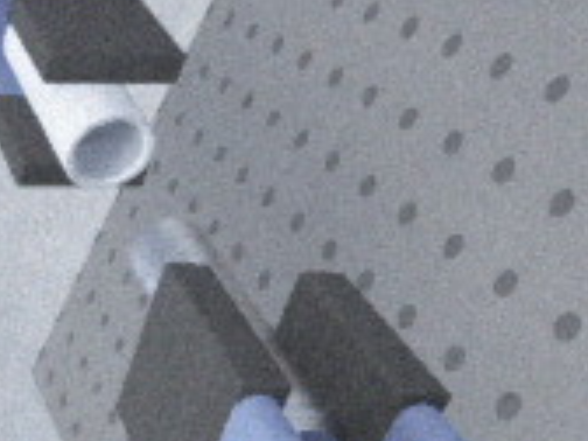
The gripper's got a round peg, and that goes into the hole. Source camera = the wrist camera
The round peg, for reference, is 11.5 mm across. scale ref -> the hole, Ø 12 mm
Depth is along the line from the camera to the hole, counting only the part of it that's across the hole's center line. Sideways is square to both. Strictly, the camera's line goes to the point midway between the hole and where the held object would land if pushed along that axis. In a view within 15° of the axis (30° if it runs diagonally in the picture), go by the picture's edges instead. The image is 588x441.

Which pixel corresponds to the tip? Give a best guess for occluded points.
(164, 246)
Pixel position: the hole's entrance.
(110, 152)
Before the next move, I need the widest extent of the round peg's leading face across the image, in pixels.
58 px
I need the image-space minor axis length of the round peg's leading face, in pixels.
44 px
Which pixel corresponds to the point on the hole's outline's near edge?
(96, 129)
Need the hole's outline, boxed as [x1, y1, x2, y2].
[75, 122, 145, 181]
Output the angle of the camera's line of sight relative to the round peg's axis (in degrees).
37°
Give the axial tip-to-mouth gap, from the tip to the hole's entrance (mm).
26.4 mm
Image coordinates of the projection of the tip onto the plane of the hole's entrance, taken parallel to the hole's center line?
(109, 153)
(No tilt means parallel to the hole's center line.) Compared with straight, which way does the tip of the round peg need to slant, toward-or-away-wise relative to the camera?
Toward the camera
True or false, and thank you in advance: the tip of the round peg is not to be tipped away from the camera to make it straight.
True
